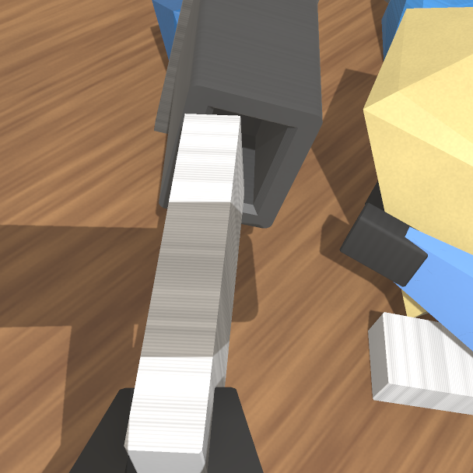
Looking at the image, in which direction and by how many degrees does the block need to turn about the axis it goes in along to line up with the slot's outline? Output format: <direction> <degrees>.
clockwise 17

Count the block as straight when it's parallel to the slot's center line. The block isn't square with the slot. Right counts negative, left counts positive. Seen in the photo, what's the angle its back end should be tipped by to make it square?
-2°

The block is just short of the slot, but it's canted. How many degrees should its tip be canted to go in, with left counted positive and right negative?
+2°

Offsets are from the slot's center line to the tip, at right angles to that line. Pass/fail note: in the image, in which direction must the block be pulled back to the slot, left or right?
Right

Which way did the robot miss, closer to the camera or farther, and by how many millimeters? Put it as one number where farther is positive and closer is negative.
-12 mm

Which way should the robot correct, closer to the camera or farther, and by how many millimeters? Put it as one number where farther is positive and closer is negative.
+12 mm

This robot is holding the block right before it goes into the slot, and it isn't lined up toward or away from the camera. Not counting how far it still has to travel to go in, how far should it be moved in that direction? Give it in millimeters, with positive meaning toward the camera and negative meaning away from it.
-12 mm
